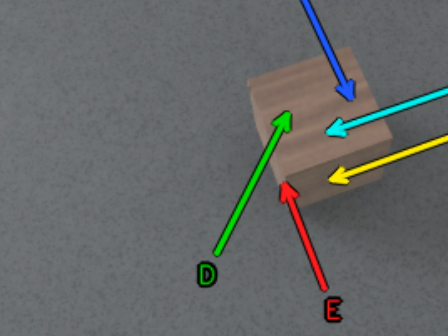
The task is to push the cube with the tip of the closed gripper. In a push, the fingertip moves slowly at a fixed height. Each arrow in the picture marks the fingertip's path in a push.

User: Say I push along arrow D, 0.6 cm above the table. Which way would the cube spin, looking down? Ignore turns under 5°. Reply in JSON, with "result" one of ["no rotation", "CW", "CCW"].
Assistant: {"result": "CW"}
